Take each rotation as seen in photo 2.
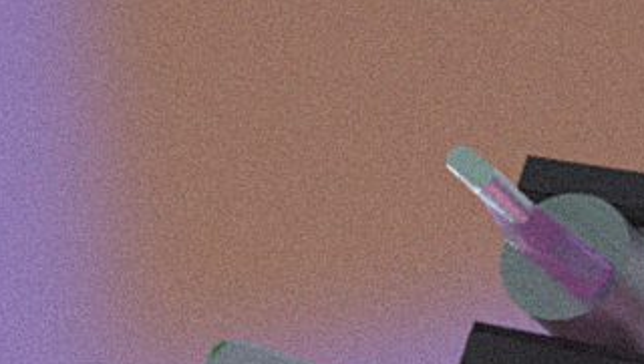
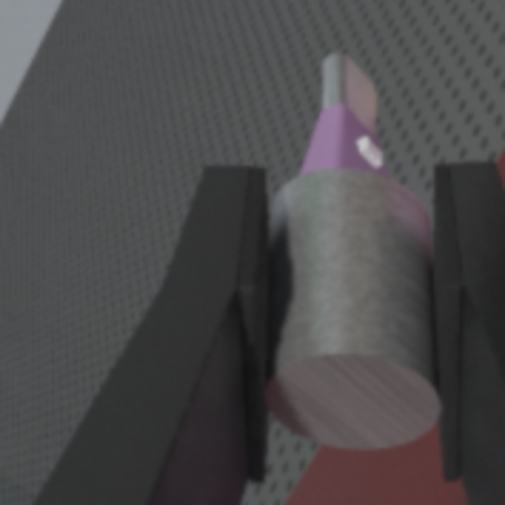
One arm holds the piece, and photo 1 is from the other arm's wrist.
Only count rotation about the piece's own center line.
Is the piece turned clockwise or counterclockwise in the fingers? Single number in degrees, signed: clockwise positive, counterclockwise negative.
-30.5
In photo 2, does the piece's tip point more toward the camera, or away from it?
away
